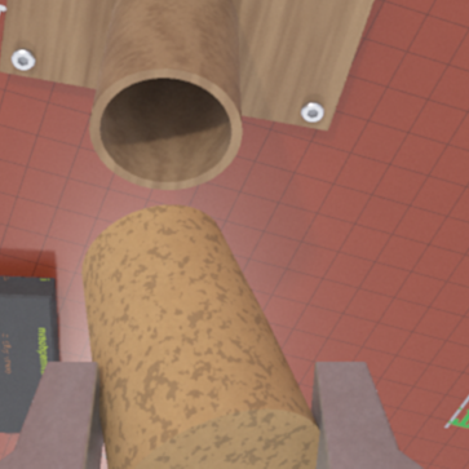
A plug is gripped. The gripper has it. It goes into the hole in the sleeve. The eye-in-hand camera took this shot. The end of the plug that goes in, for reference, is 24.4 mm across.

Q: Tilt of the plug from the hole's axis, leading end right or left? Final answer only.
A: Left
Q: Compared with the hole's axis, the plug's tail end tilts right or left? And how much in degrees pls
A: Right, 17.2°
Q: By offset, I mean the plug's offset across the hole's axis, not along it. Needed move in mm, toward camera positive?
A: -5.3 mm
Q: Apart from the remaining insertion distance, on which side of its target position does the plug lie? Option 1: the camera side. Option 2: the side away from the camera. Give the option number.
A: 1
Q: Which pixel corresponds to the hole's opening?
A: (165, 131)
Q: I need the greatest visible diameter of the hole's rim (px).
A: 132 px
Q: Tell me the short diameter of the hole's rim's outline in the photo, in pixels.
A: 104 px
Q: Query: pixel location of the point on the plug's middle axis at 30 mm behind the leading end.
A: (211, 445)
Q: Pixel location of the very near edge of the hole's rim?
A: (170, 77)
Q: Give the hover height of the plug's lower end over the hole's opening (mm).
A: 36.8 mm
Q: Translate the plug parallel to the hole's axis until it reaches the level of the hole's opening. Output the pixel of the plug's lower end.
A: (166, 109)
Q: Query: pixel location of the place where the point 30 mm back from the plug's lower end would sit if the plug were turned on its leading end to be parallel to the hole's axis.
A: (137, 449)
